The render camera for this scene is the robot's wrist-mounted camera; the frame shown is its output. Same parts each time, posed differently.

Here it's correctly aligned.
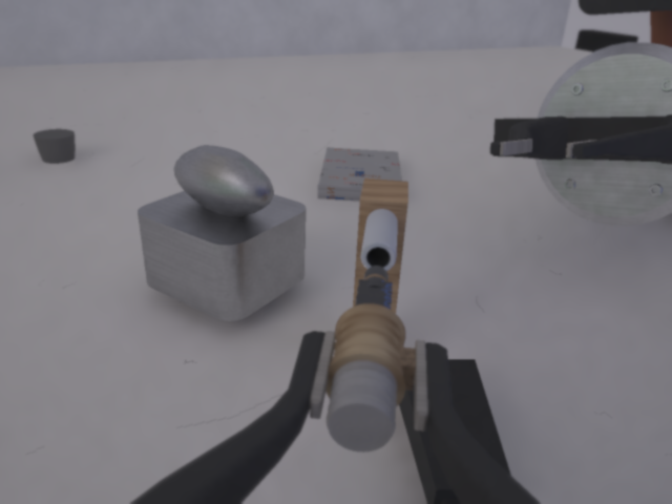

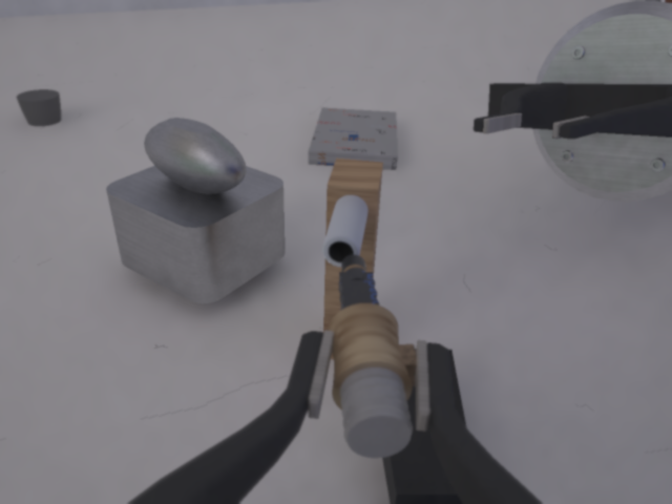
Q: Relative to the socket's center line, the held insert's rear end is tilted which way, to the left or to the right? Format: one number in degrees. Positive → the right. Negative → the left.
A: 11
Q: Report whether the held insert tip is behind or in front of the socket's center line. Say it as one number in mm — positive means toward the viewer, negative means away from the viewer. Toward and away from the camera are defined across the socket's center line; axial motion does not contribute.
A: -2

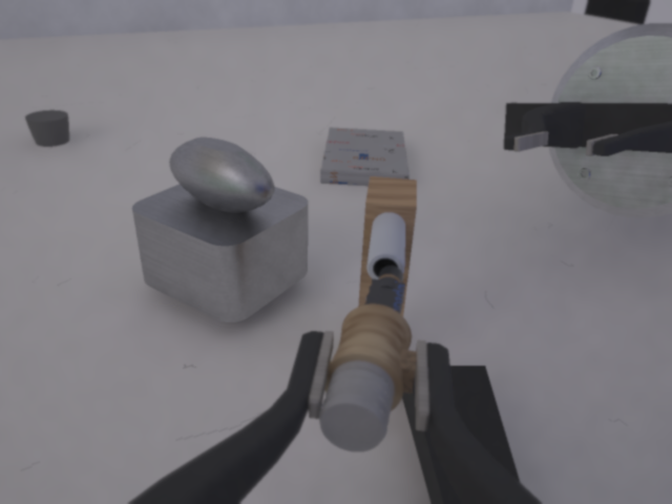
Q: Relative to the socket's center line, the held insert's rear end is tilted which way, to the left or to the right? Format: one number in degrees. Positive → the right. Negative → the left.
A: -6
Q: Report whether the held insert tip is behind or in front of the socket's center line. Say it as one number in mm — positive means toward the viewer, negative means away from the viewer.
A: -1
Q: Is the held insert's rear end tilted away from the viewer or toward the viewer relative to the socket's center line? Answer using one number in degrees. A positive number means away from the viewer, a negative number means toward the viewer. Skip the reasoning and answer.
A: -3

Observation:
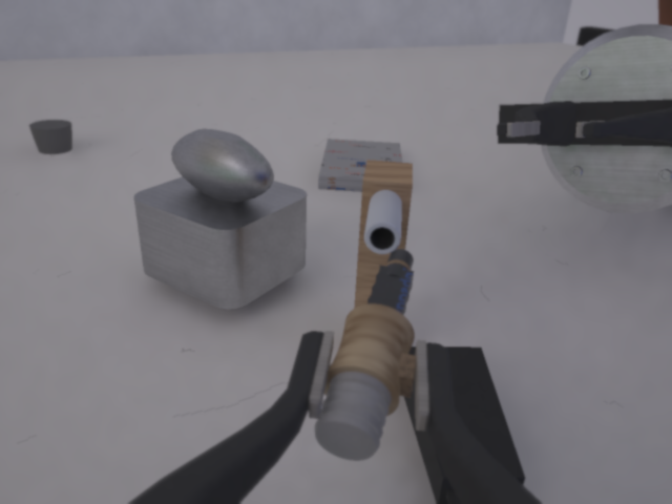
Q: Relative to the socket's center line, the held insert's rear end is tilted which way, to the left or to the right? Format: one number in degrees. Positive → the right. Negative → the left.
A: -9
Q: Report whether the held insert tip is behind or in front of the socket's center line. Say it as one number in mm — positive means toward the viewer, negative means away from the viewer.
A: -1
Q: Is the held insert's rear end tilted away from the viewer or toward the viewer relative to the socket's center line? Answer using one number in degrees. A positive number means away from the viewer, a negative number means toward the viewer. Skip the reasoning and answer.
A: 11

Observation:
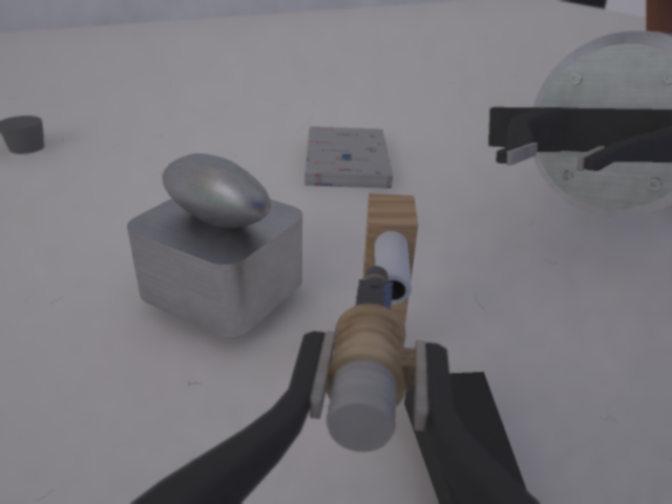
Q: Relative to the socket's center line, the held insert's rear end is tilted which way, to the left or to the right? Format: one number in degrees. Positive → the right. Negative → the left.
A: -3
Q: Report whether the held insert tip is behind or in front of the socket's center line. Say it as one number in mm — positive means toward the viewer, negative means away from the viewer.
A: 6
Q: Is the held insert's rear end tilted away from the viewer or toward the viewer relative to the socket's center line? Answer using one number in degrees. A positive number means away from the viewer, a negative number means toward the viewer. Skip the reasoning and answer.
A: -5

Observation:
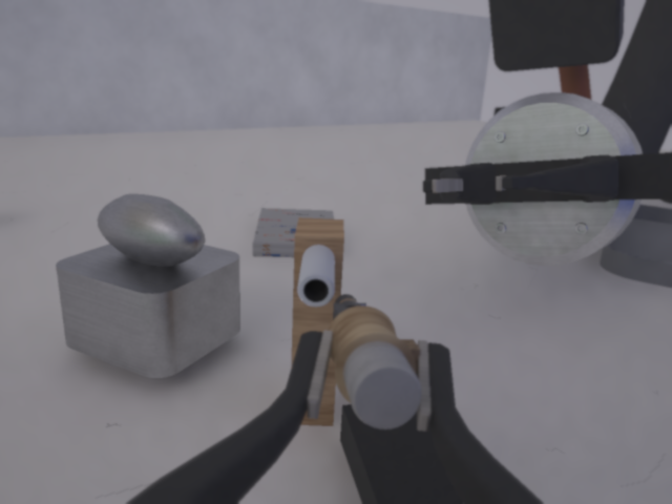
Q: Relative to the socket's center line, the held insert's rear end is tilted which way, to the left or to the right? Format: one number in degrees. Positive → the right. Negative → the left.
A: 6
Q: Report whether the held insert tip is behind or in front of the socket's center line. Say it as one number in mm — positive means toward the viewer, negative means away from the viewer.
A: -3
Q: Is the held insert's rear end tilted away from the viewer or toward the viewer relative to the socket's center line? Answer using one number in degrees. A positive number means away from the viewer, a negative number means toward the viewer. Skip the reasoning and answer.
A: -8

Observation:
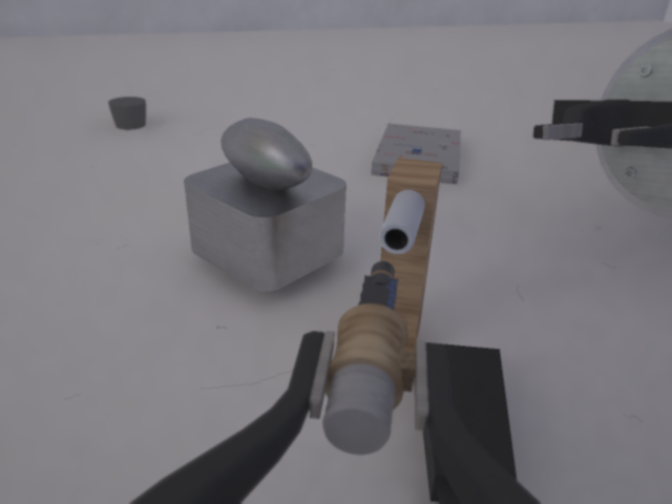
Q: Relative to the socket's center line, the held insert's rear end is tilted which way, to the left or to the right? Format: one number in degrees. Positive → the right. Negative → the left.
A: 6
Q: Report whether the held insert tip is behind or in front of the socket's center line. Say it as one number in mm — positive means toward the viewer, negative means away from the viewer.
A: -3
